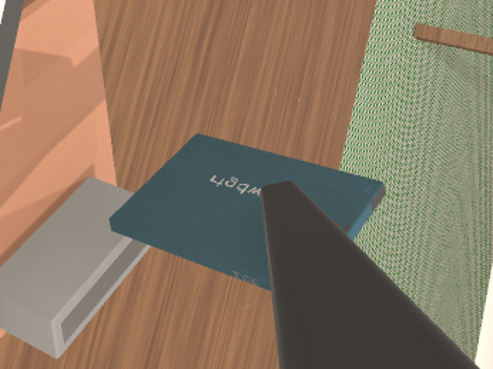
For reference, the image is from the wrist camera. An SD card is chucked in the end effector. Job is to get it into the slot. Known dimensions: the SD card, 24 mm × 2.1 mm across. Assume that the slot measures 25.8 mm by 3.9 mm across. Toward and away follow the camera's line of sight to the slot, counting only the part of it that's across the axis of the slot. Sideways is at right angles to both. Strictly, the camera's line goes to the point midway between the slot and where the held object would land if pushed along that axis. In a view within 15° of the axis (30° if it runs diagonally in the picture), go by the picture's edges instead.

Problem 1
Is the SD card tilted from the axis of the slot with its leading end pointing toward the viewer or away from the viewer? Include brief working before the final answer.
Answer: If it were straight, the SD card would be seen about 63° from end-on
It's seen about 56° from end-on
Its back end leans 63 - 56 = 7° toward the viewer, so its leading end points away from the viewer
So: away
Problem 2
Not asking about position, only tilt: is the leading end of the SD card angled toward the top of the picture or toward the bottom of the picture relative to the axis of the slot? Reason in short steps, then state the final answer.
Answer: Leading end at (155, 178)
10 mm back along its center line: (209, 195)
If it were straight, that would be at (212, 199)
The difference has a component of 2.1 px toward the top of the picture
At about 6.94 px/mm, that's 2.1 / 6.94 = 0.3 mm
Its back end leans asin(0.3 / 10) = 2° that way, so its leading end points toward the bottom of the picture
So: down
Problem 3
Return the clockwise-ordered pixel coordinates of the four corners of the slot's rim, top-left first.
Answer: (152, 215), (155, 234), (64, 344), (60, 323)
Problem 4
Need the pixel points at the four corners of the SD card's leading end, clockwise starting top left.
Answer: (107, 218), (195, 132), (198, 143), (110, 230)
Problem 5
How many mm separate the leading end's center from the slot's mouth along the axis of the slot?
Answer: 3.9 mm
